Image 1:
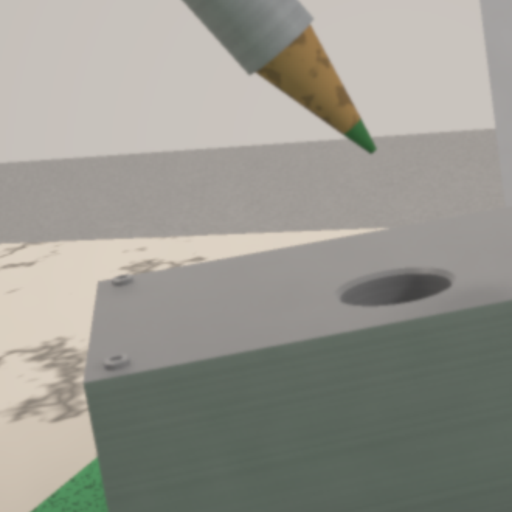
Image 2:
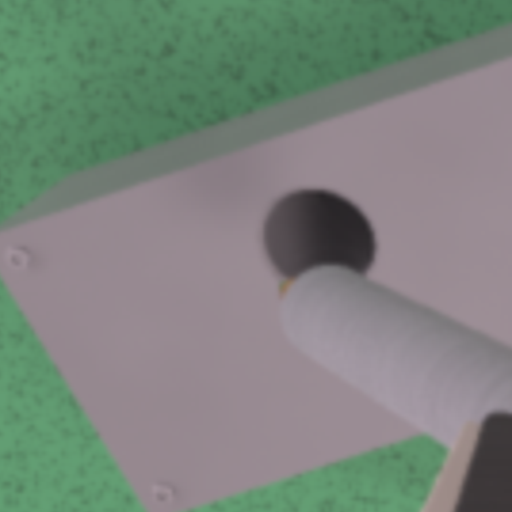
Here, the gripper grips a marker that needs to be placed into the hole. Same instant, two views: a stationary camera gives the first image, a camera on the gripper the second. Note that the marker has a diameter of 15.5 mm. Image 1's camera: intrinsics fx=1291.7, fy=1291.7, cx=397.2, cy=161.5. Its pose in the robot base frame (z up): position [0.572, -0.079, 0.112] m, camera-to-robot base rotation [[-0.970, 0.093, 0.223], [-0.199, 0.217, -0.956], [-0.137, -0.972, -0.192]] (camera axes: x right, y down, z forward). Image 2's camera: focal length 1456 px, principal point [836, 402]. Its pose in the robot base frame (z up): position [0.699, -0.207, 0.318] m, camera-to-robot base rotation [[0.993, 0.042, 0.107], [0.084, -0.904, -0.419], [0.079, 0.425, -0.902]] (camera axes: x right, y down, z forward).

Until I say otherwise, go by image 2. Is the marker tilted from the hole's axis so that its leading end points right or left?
left
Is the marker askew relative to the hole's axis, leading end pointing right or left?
left
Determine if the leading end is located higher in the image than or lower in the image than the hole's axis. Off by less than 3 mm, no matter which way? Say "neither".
neither
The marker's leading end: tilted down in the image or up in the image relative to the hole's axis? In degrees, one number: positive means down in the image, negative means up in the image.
+7
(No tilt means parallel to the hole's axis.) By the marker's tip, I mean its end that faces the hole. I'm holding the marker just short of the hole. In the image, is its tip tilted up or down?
Down
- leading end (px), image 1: [373, 151]
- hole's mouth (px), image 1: [395, 285]
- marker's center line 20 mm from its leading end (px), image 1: [301, 69]
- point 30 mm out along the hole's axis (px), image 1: [372, 129]
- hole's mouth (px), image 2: [318, 242]
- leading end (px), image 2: [283, 286]
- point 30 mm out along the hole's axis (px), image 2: [277, 298]
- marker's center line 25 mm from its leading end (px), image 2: [328, 311]
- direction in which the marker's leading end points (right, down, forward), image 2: [-0.59, -0.23, 0.77]
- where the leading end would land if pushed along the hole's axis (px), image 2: [318, 238]
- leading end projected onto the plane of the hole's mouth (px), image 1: [393, 287]
